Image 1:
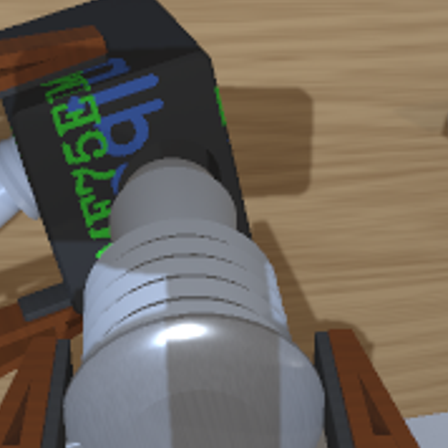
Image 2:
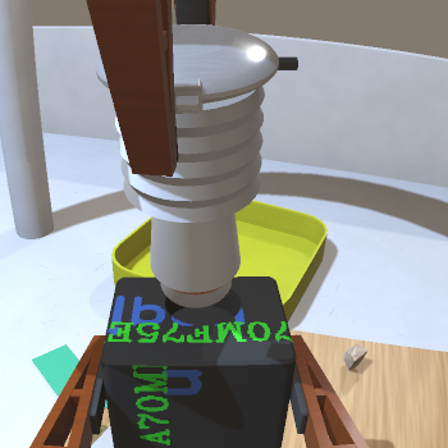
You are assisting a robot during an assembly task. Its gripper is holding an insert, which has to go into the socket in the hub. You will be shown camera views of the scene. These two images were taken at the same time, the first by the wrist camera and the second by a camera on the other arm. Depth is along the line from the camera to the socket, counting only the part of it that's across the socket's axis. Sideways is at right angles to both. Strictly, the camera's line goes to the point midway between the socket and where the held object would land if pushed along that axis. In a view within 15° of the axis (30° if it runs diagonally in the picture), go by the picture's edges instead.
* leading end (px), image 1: (170, 201)
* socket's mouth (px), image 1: (169, 189)
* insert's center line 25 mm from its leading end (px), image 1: (177, 268)
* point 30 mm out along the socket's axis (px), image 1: (214, 260)
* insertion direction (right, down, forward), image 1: [-0.27, -0.35, 0.89]
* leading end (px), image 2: (196, 282)
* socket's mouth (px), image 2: (203, 302)
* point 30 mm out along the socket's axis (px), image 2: (204, 211)
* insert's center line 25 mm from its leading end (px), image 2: (193, 214)
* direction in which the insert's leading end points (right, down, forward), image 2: [0.03, 0.78, 0.62]
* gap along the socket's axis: 8.2 mm
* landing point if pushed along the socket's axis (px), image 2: (196, 305)
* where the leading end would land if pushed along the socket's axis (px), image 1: (159, 183)
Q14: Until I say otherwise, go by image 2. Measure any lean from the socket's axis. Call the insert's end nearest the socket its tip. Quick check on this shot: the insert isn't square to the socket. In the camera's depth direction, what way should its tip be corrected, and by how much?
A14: Toward the camera, 13°
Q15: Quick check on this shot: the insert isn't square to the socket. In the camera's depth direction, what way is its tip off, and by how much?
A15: Away from the camera, 13°
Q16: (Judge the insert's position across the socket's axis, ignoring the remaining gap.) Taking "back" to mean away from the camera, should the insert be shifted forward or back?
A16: back
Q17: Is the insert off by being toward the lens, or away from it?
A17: Toward the lens, 1.8 mm.
